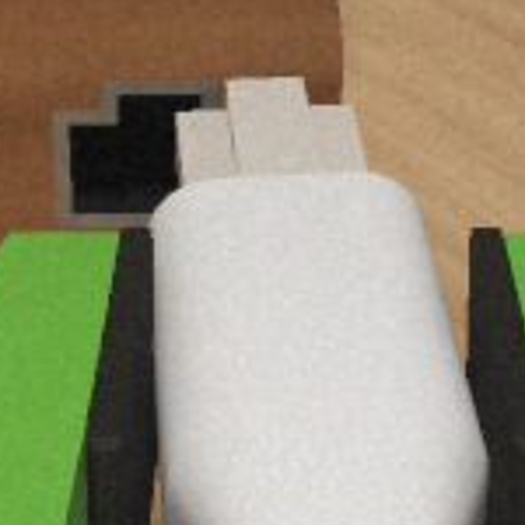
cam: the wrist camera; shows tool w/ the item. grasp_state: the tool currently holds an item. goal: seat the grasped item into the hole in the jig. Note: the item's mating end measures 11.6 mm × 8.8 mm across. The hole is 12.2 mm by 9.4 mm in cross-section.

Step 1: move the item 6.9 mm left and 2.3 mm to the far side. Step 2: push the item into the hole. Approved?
No. Tilt the item's tail end 2.9 deg left and 2.3 deg to the far side, pivoting on its leading end. Then make that move, and guide it straight in.
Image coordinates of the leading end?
(264, 149)
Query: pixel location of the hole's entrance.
(160, 168)
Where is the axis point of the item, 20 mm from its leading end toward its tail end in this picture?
(291, 313)
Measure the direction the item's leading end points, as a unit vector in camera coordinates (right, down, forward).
[-0.09, -0.50, 0.86]
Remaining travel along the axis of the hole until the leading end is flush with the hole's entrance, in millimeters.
1.7 mm
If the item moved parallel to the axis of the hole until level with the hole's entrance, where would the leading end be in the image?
(263, 136)
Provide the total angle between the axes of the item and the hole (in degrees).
3.7
